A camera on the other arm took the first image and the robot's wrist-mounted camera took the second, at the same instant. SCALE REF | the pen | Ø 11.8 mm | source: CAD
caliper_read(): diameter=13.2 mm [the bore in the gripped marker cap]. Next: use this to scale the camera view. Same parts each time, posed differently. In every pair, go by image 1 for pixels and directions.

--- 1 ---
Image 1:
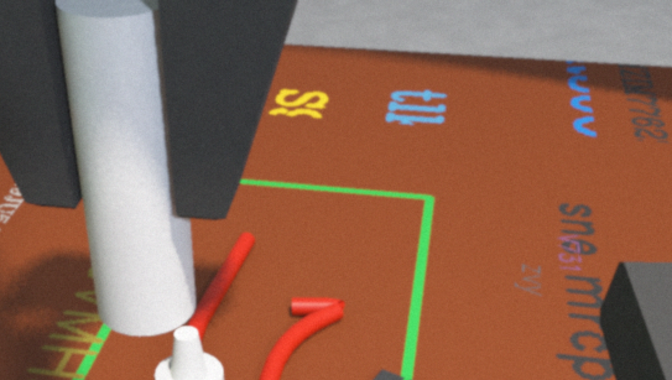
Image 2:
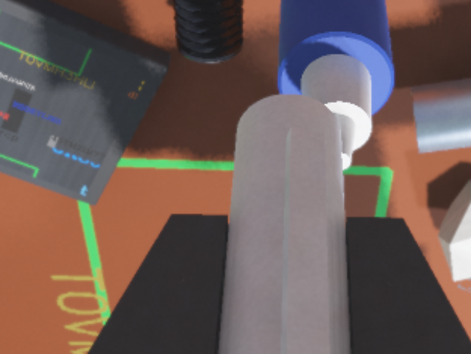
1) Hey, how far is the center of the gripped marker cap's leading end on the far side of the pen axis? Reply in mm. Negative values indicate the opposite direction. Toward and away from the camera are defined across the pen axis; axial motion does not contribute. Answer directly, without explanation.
7.5

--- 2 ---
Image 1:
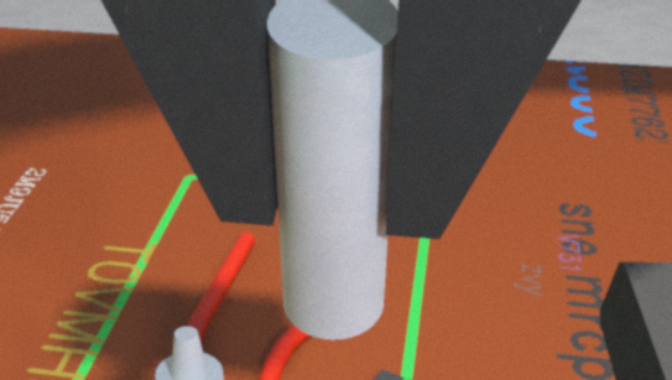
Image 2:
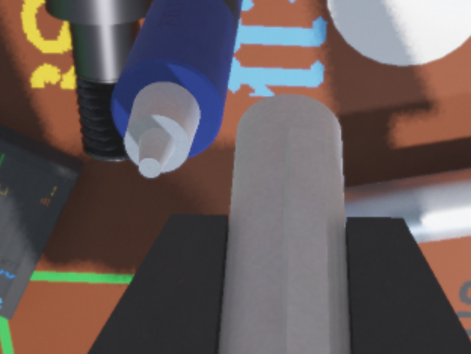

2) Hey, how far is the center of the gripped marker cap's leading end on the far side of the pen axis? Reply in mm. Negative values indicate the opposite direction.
3.5

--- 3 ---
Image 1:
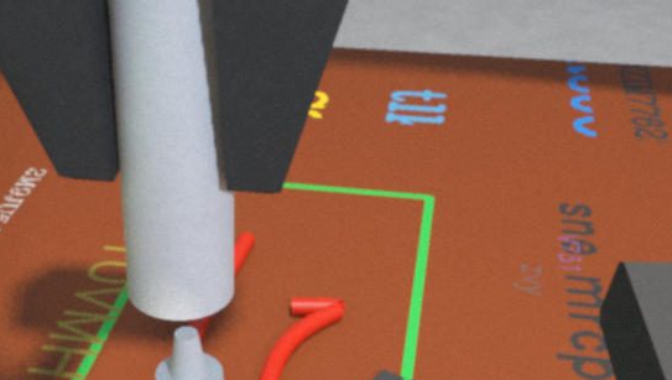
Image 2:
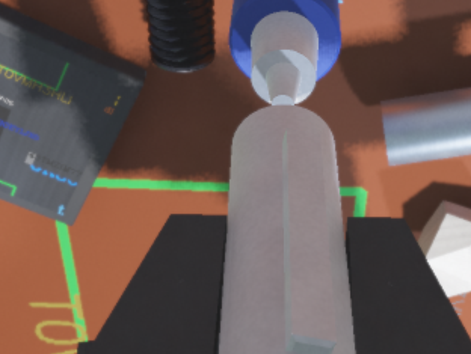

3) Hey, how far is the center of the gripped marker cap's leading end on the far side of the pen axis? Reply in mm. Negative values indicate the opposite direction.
-1.7

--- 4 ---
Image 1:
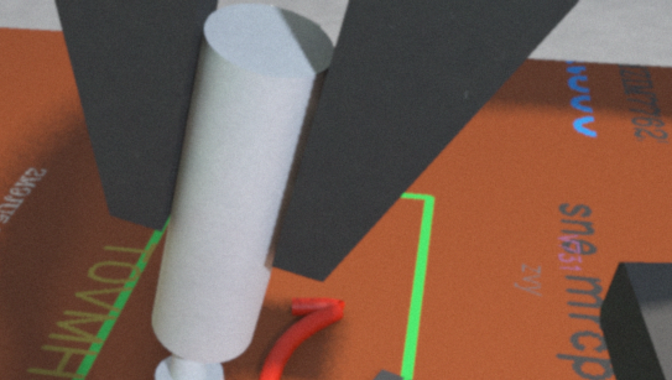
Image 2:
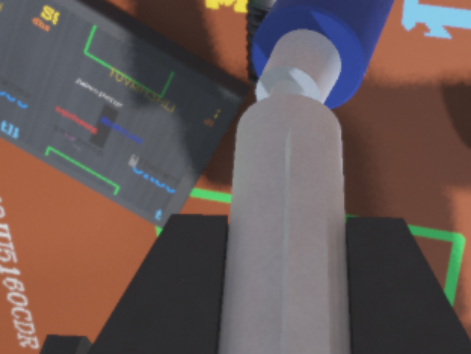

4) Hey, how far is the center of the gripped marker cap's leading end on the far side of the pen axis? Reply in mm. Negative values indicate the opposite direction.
-1.0
